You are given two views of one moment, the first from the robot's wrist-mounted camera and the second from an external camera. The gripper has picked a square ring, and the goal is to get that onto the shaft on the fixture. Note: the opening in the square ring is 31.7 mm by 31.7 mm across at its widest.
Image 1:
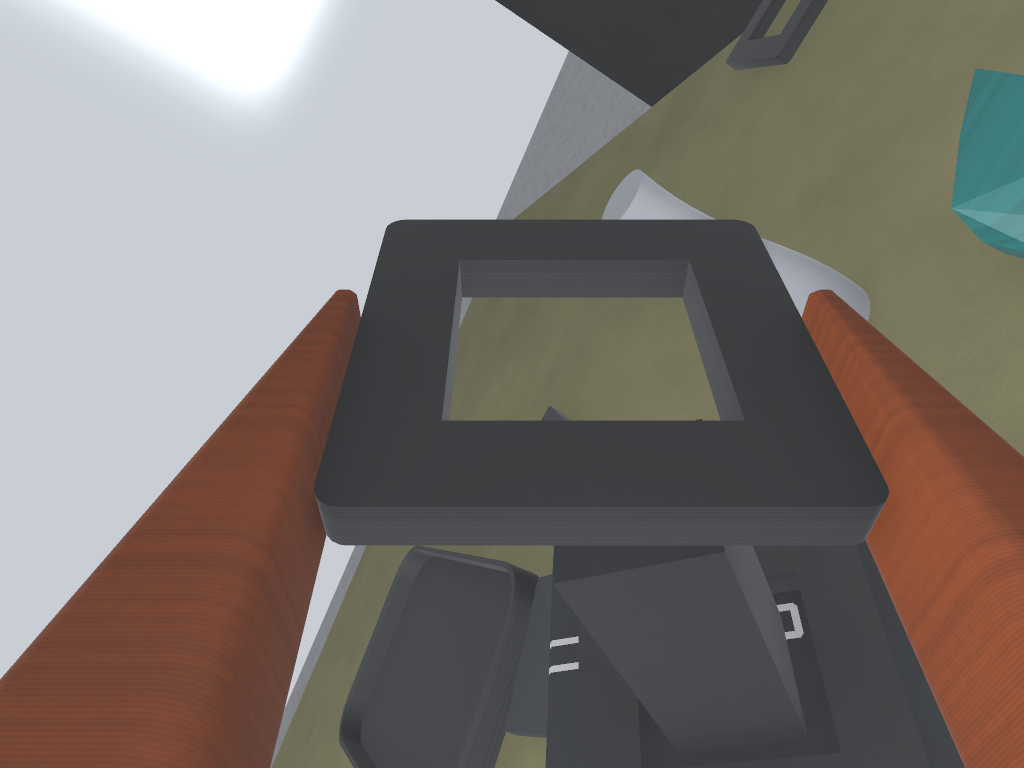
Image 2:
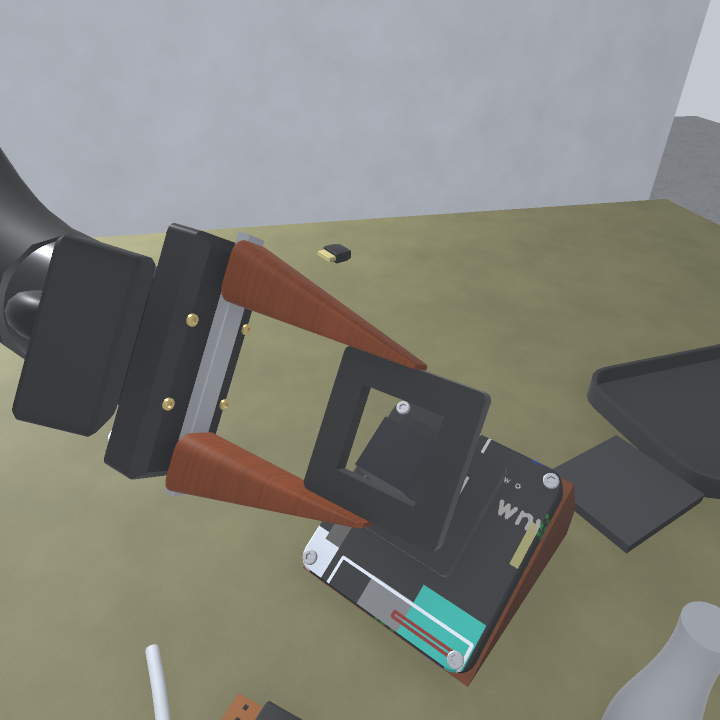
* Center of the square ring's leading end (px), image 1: (579, 368)
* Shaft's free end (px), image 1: (630, 497)
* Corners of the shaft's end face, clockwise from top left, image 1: (557, 454), (701, 418), (724, 551), (552, 583)
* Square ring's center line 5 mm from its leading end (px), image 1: (581, 337)
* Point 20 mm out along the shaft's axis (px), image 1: (576, 397)
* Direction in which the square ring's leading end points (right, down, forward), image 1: [0.00, 0.76, 0.65]
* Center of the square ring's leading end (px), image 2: (395, 443)
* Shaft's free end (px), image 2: (393, 452)
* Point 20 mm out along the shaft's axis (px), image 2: (377, 433)
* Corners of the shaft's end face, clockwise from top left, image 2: (385, 416), (432, 440), (402, 491), (354, 464)
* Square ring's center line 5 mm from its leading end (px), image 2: (389, 443)
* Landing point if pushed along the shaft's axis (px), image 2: (408, 460)
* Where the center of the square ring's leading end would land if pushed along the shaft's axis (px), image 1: (626, 458)
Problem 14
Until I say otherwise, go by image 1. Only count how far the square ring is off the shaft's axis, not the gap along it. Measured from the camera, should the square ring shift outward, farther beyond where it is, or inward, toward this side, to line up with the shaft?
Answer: Inward
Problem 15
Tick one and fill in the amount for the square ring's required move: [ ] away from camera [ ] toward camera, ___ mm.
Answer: Toward camera, 6.7 mm
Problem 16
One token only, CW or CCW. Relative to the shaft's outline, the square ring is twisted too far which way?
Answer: CCW
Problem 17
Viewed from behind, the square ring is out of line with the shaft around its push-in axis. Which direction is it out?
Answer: Counterclockwise
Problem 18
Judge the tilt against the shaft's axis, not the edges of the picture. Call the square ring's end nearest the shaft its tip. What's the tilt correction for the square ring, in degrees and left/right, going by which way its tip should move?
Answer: 24° right
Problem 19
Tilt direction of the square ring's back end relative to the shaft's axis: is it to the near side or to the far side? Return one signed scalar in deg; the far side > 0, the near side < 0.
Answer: -7
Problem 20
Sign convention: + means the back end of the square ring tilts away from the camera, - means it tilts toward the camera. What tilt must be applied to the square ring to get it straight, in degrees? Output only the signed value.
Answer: +7
